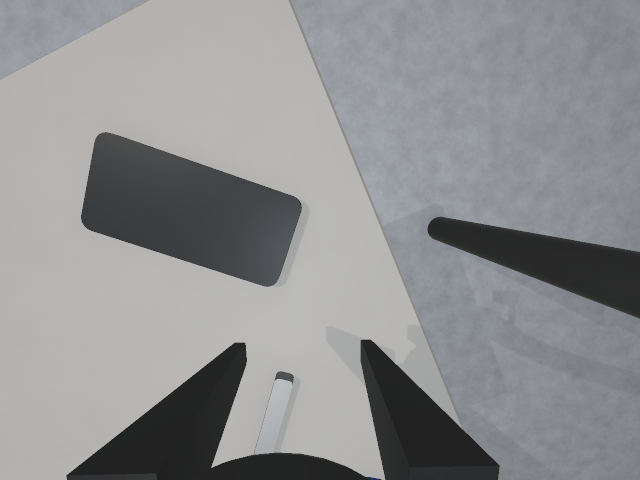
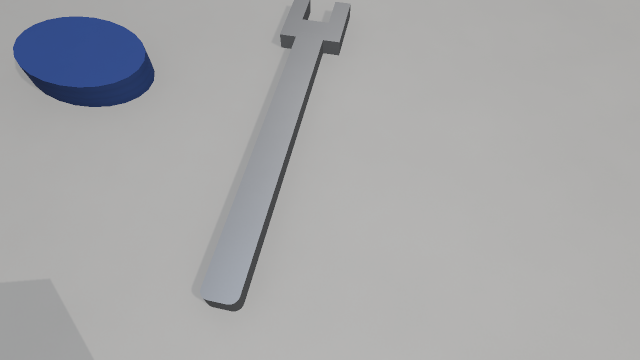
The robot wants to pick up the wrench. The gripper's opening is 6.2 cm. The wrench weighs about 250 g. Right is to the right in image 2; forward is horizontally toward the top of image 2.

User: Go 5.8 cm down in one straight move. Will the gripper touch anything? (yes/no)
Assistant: no
